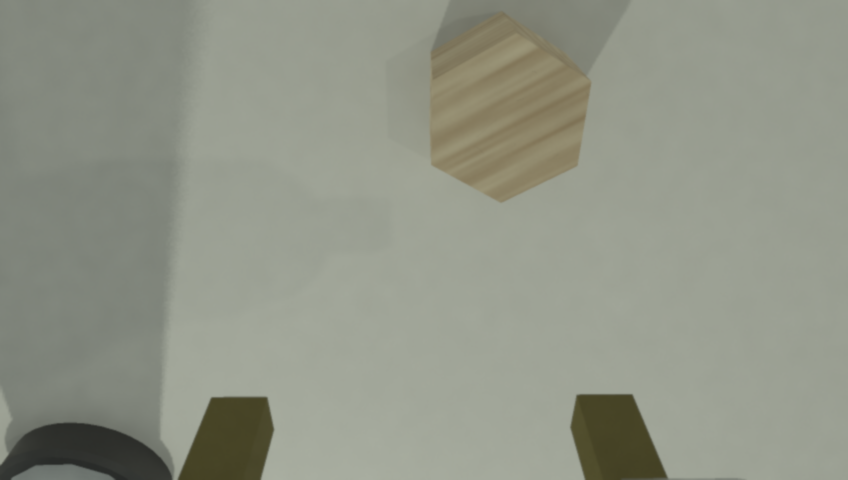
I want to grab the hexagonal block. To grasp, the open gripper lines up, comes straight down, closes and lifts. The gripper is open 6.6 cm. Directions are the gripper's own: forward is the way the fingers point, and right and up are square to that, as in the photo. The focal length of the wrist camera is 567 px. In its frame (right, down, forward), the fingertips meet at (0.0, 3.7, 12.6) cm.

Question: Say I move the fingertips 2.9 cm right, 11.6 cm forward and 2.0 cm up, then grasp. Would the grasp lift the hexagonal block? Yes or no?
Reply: Yes
